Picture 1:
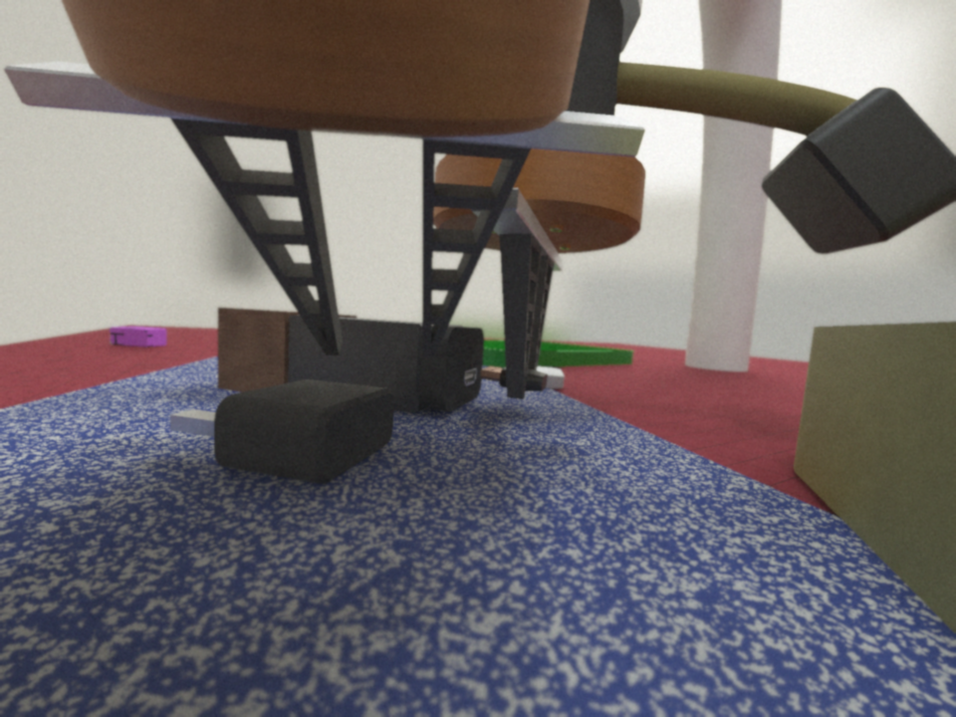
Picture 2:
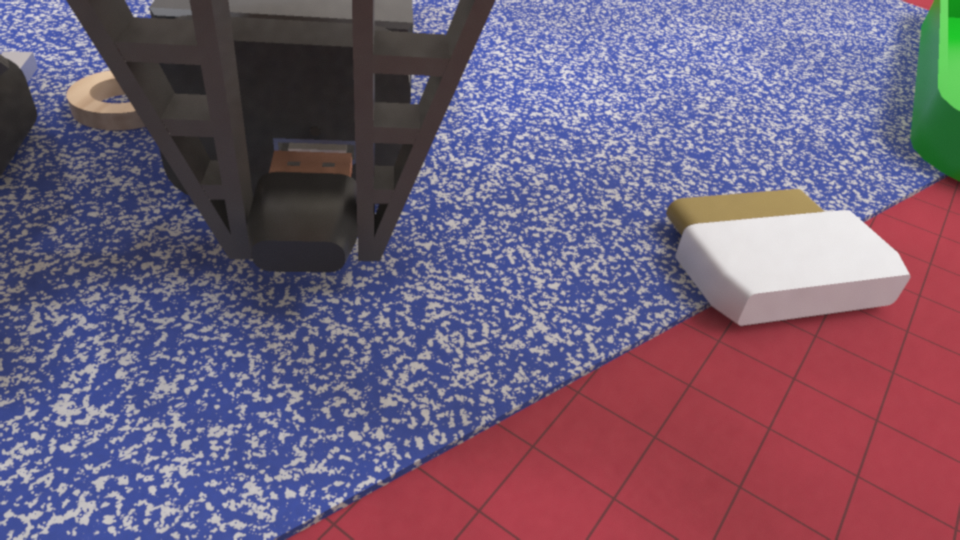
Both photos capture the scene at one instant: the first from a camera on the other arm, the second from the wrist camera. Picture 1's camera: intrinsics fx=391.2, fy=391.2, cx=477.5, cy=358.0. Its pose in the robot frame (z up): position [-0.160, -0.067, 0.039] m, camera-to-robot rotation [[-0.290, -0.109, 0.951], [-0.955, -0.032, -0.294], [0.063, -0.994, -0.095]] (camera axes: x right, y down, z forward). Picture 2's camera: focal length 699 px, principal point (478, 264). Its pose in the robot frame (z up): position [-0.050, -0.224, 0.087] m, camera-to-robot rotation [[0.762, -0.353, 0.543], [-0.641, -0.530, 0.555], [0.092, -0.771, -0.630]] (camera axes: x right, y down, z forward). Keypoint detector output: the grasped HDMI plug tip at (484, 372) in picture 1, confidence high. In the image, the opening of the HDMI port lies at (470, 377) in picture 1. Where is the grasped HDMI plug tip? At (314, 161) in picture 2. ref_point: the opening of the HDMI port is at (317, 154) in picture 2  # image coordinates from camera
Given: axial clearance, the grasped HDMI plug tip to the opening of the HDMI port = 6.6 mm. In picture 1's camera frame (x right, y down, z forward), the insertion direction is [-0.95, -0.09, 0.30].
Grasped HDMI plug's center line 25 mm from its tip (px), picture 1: (540, 381)
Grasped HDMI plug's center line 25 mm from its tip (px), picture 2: (300, 249)
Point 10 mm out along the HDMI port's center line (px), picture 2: (312, 182)
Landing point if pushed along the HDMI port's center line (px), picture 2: (317, 143)
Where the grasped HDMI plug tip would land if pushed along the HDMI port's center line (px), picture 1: (470, 371)
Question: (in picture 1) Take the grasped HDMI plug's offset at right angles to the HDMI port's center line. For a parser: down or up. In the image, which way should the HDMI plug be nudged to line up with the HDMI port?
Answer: down
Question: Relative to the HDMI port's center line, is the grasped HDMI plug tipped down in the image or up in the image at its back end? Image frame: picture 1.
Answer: Down
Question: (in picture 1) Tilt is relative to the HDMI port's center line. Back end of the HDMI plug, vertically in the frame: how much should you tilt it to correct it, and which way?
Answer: 3.0°, up
